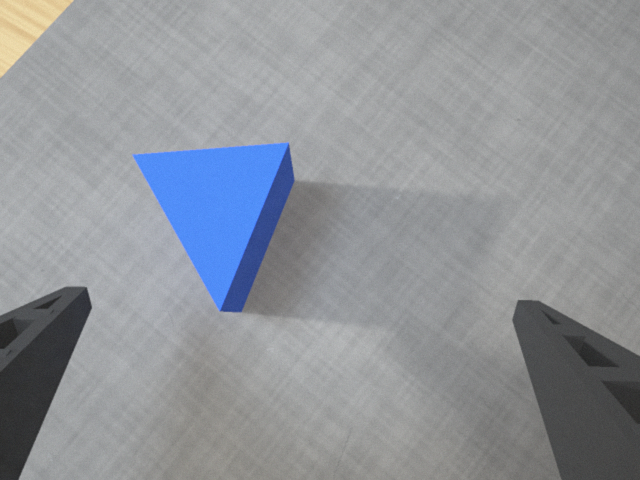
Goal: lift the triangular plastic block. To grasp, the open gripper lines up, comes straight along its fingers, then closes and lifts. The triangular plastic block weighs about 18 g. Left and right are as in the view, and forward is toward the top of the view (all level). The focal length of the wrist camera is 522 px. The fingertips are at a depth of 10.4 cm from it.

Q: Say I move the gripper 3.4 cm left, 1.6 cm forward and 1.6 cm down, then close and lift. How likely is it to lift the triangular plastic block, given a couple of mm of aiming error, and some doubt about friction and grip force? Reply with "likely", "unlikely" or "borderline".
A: likely

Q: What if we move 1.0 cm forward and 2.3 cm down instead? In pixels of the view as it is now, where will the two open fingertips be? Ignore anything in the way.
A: (132, 259) and (477, 269)

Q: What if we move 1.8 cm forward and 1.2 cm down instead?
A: (117, 220) and (490, 232)

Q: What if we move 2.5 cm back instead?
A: (81, 427) and (521, 440)

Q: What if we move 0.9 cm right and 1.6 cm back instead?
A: (130, 382) and (565, 394)
